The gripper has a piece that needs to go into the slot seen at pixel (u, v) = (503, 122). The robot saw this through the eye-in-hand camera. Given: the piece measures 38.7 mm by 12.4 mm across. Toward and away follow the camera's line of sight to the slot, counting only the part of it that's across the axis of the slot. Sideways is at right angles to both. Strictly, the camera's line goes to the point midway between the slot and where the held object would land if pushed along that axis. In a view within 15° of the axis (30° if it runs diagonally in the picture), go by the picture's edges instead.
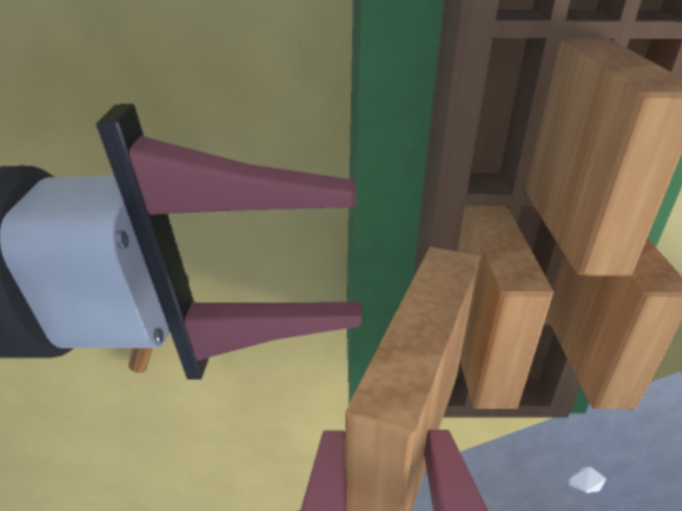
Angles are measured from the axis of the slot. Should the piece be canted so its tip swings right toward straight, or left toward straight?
Left
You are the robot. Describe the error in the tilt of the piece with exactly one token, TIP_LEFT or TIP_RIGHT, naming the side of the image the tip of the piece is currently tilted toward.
TIP_RIGHT
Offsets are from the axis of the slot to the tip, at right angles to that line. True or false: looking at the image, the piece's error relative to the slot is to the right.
False
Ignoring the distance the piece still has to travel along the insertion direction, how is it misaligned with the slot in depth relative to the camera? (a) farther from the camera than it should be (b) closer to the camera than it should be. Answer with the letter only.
a
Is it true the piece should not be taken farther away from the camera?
Yes
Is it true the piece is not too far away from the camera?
No
